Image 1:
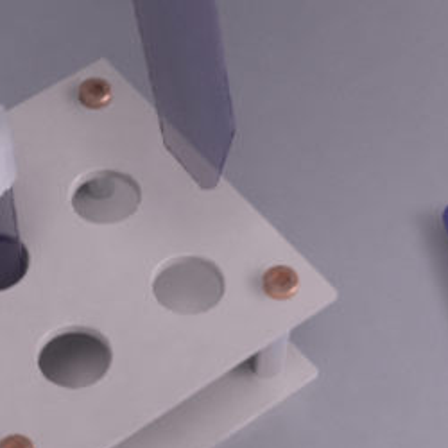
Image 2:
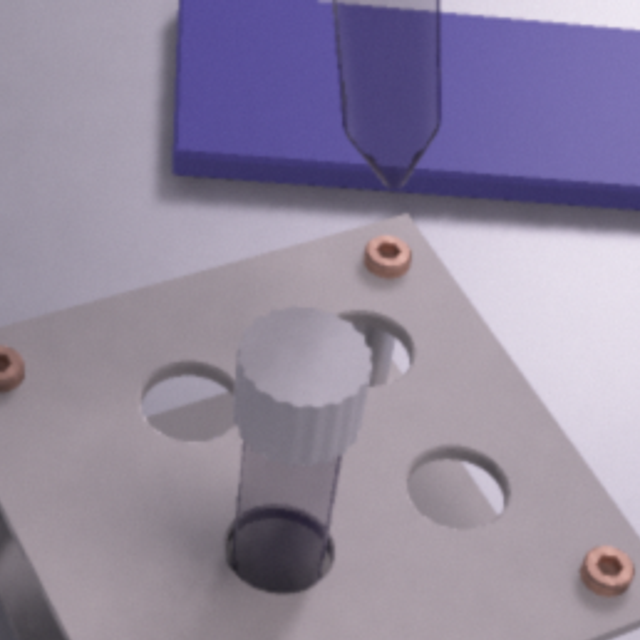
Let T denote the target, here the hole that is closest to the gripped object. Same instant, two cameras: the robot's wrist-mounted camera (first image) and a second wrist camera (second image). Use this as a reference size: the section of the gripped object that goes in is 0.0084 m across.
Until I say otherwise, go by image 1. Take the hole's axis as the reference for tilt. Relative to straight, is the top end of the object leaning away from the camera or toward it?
It leans 8 degrees away from the camera.

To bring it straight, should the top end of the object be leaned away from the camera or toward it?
Lean it 8 degrees toward the camera.

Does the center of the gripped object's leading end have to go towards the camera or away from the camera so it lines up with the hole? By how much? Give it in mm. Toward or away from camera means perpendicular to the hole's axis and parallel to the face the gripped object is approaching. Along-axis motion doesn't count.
Towards, 0.2 mm

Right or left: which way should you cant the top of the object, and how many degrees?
Right, 12 degrees

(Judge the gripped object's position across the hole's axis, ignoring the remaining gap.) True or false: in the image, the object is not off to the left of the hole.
True

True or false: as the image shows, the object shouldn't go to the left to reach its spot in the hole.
False

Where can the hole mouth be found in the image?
[187, 283]

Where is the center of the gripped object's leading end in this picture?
[208, 184]

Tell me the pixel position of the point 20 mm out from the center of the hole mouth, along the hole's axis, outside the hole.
[192, 180]

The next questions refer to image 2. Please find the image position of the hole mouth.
[364, 347]

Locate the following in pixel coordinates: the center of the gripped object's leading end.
[394, 179]

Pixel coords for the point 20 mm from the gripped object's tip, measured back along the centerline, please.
[386, 3]

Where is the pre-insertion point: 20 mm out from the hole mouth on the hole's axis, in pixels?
[393, 186]

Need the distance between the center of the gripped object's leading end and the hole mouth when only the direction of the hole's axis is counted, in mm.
19.2 mm

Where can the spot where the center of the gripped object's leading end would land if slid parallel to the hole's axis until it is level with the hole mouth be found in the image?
[366, 333]

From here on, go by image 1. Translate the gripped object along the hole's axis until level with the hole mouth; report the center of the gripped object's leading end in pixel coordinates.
[201, 282]

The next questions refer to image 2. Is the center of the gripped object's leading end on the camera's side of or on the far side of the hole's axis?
Far side
